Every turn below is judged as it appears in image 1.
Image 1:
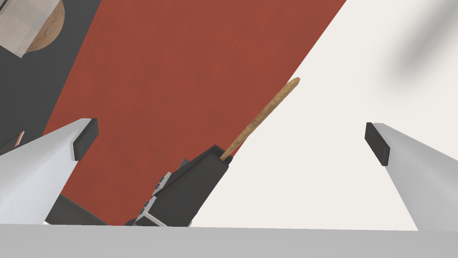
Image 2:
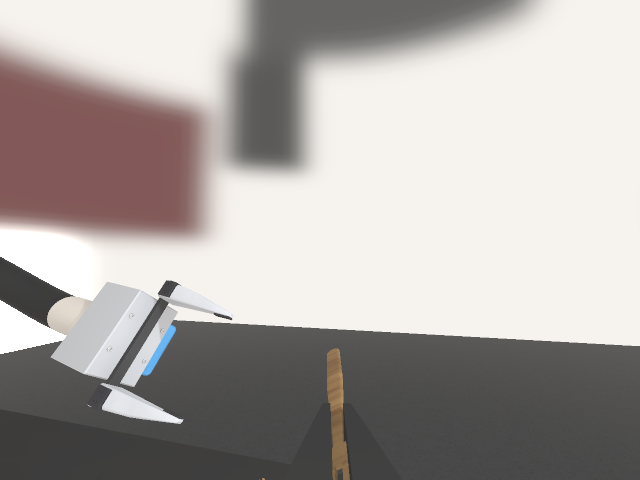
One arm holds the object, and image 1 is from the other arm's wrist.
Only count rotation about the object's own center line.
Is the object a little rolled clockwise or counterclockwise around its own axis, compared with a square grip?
clockwise
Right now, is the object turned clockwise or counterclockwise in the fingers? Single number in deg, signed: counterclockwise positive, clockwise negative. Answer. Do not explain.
-25
